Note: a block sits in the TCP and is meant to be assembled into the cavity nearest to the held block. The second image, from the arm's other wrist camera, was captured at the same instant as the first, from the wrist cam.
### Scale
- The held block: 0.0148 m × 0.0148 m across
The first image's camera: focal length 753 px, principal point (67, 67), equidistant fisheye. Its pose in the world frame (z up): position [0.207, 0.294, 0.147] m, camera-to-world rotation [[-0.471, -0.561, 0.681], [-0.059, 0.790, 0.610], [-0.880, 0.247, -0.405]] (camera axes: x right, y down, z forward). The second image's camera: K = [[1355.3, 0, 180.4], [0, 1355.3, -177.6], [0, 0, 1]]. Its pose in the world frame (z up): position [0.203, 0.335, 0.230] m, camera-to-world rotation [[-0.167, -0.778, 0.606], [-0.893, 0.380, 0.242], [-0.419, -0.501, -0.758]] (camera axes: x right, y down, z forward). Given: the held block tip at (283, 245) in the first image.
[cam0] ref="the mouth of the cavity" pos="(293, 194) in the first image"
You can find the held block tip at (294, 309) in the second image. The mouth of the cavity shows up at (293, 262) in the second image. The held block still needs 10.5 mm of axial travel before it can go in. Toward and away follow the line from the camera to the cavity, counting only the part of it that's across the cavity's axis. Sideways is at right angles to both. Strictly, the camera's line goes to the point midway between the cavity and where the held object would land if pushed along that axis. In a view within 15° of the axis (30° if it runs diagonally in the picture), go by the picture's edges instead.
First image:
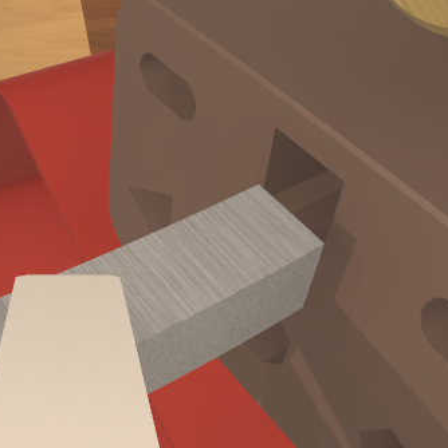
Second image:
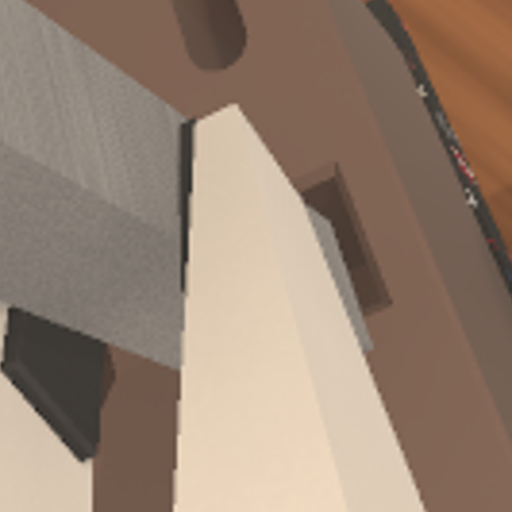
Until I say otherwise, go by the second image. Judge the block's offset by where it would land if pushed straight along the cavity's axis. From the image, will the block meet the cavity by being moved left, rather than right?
Yes
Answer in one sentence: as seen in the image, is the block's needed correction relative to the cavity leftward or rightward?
Its needed correction is leftward.
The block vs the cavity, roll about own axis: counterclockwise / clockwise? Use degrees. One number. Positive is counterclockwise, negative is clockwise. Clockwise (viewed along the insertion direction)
-1.8
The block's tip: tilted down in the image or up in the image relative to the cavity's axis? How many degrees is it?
Up, 1.4°
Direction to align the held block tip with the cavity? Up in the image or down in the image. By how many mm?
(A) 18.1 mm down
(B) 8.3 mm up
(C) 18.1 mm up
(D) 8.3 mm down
B
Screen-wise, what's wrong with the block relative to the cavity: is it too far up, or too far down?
It's too far down on the screen.
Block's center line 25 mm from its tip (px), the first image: (149, 314)
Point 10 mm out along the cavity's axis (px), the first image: (248, 215)
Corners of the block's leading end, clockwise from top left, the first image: (261, 186), (323, 242), (303, 303), (247, 248)
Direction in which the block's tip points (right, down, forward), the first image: [0.87, -0.27, 0.41]
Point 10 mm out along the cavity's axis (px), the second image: (263, 240)
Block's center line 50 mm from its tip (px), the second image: (77, 190)
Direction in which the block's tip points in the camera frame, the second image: [0.43, 0.48, 0.77]
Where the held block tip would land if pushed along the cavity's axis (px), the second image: (325, 329)
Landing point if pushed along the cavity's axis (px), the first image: (330, 221)
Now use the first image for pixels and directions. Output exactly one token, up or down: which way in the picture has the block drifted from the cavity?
down
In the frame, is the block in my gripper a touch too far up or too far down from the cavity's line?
down
